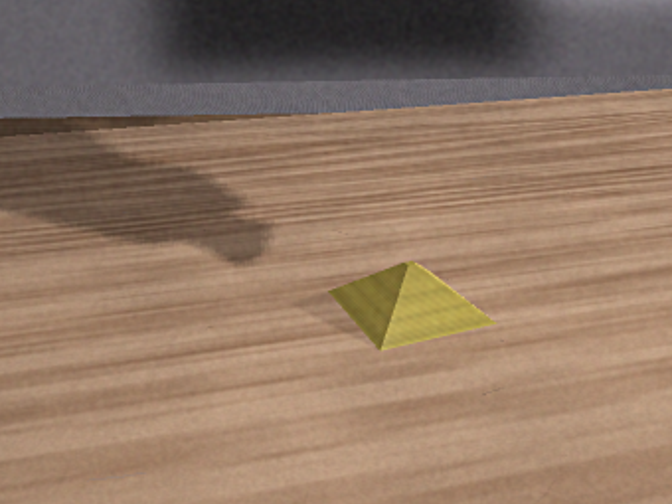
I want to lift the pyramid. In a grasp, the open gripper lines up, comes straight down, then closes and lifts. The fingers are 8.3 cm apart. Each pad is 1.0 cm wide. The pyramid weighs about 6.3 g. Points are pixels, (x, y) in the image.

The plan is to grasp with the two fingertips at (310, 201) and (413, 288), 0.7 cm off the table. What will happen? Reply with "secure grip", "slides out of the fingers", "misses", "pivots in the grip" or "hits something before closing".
hits something before closing
